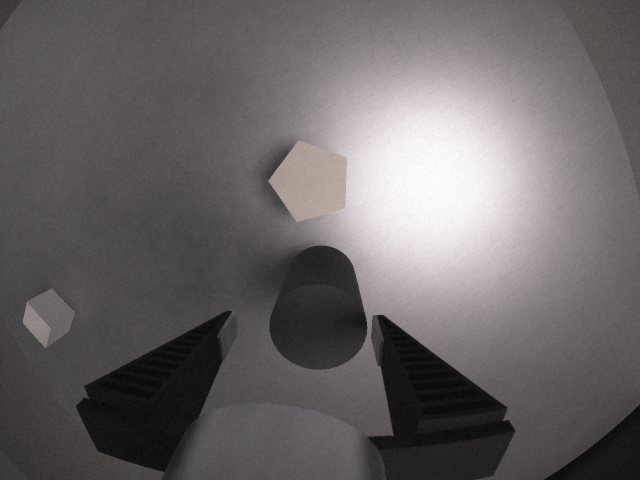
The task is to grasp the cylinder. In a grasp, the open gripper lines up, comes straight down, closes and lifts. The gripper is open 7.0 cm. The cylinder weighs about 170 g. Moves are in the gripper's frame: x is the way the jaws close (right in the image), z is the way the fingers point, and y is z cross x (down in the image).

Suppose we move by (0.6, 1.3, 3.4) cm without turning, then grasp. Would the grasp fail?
No
